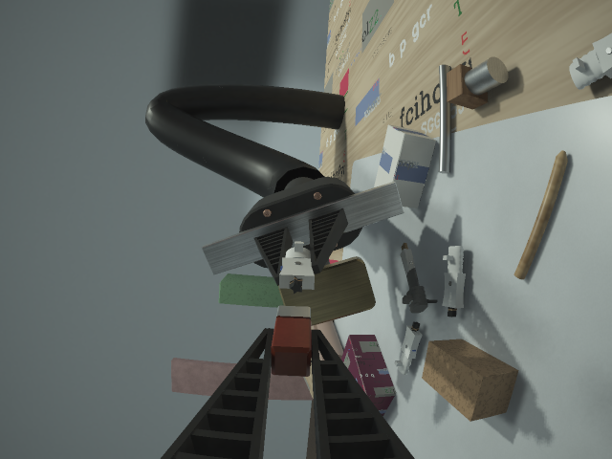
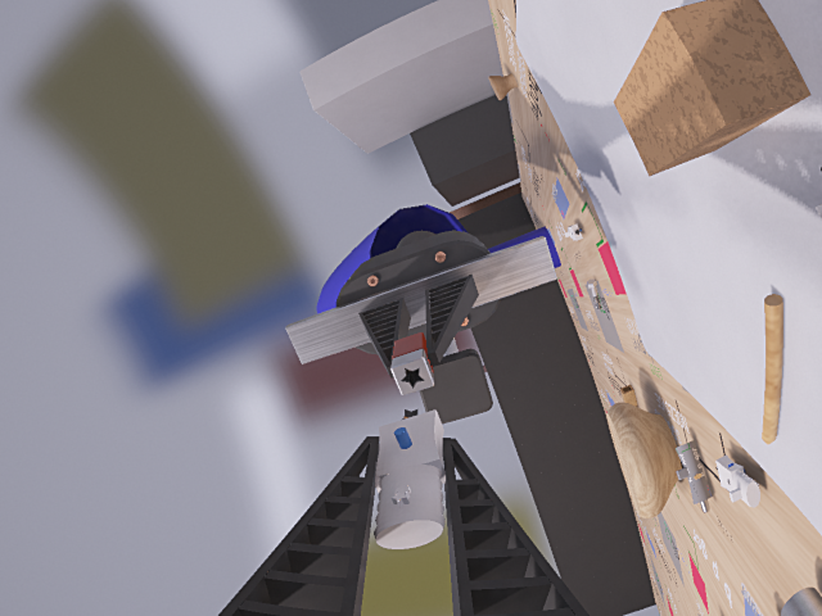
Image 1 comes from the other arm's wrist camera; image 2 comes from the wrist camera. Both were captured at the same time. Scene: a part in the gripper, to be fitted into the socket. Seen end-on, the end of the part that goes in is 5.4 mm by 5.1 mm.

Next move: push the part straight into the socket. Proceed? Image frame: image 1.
Yes. It's lined up and straight, so slide it straight in.
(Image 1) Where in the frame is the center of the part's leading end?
[296, 288]
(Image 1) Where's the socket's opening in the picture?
[294, 319]
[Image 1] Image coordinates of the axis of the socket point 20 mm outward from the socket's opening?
[295, 292]
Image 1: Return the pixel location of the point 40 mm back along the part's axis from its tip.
[298, 254]
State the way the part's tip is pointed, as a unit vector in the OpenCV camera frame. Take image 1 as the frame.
[-0.01, 0.27, -0.96]
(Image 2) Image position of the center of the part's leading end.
[411, 416]
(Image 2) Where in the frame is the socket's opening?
[412, 377]
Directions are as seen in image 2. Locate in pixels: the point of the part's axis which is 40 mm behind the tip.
[409, 527]
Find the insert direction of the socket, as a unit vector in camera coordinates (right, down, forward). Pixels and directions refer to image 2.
[0.01, -0.28, 0.96]
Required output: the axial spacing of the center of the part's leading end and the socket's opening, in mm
23.8 mm
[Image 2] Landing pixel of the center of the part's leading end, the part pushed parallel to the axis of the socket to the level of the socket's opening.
[412, 376]
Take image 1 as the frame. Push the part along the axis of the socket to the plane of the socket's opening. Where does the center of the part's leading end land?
[294, 319]
